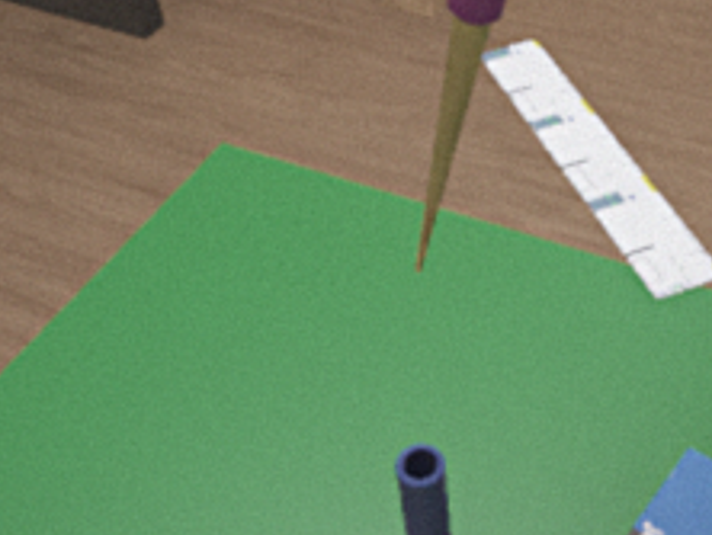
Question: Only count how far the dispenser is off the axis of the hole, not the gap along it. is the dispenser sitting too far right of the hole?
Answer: yes
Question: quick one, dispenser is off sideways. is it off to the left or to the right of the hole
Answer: to the right
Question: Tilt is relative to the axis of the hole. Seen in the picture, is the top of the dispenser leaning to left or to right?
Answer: right
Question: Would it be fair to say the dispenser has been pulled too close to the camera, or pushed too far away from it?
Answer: pulled
